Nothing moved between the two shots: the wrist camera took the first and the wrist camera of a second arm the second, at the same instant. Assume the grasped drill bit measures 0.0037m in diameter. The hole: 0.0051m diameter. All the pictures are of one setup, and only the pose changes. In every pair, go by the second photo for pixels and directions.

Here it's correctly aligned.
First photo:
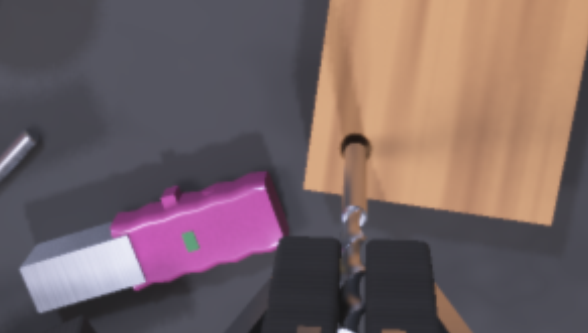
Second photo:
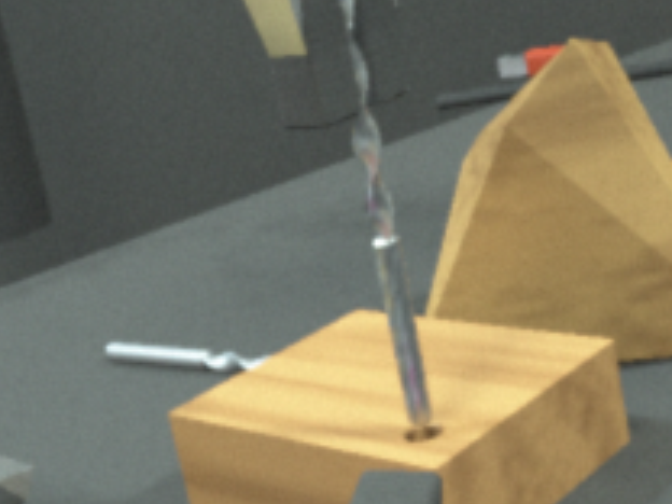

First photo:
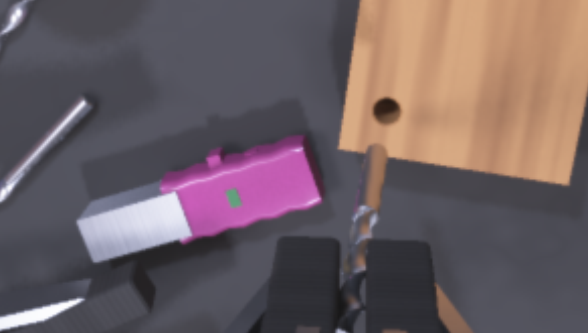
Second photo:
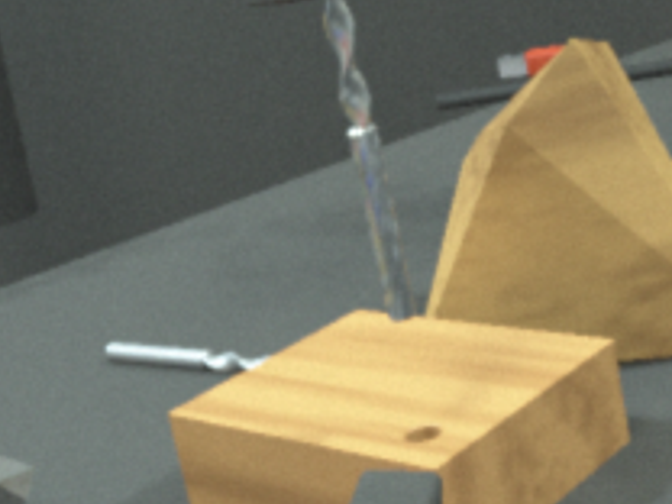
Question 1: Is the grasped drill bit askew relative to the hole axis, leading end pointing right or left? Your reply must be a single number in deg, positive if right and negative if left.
1

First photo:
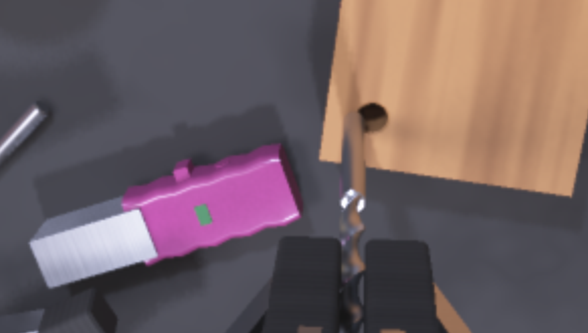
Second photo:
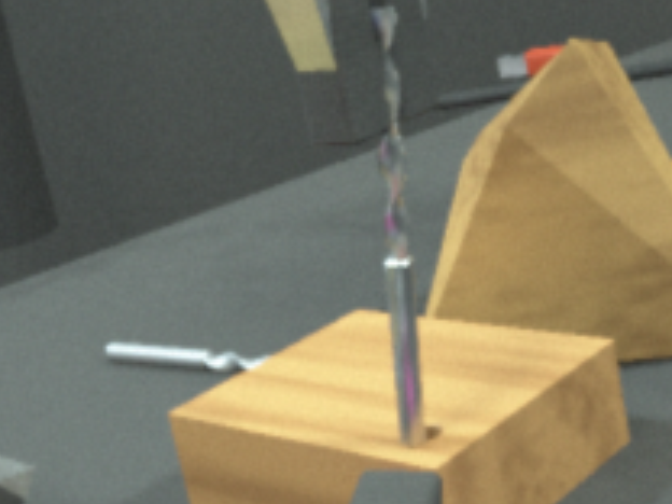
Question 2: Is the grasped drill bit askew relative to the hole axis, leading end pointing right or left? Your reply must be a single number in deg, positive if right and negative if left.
-6

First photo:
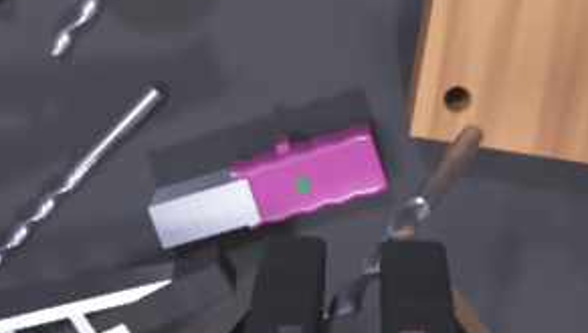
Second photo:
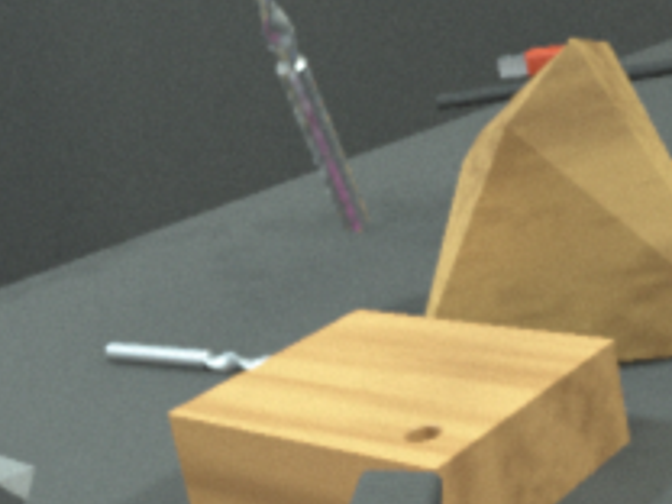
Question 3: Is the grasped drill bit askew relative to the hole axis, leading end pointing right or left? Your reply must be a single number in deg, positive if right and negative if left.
9

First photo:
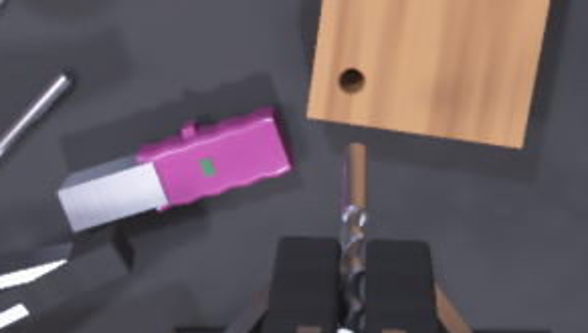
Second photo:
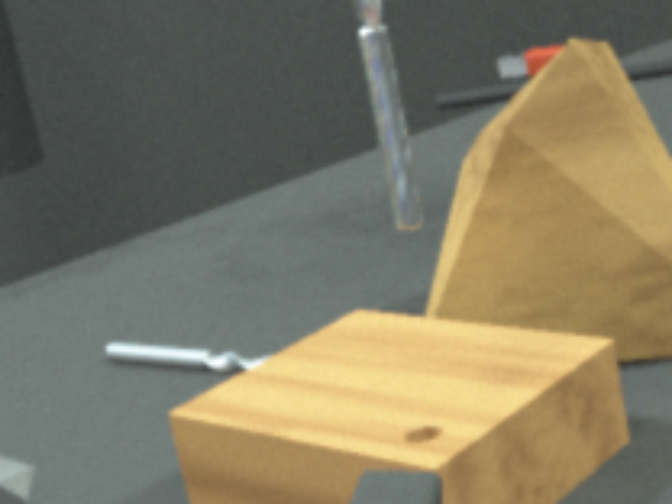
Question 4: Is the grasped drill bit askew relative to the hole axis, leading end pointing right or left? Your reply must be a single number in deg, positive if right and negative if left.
0
